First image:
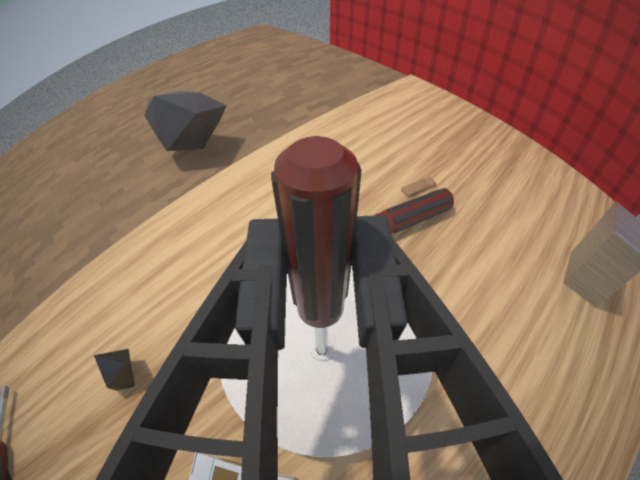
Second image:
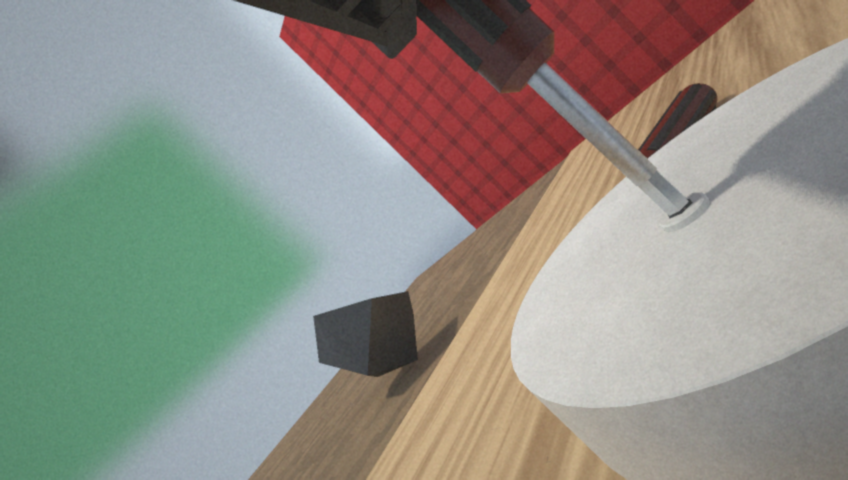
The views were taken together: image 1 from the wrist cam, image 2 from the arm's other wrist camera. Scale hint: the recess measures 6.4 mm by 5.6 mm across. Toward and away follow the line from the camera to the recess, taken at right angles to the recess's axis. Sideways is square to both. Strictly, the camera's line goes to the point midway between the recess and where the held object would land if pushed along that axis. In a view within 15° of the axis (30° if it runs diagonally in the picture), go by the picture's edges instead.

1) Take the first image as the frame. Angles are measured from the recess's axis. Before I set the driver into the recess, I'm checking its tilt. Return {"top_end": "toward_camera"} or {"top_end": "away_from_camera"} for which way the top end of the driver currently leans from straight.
{"top_end": "away_from_camera"}
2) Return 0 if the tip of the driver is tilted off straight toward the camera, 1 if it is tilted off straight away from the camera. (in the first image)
0
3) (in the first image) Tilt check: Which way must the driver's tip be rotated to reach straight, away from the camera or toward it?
The tip must be rotated 3° away from the camera.
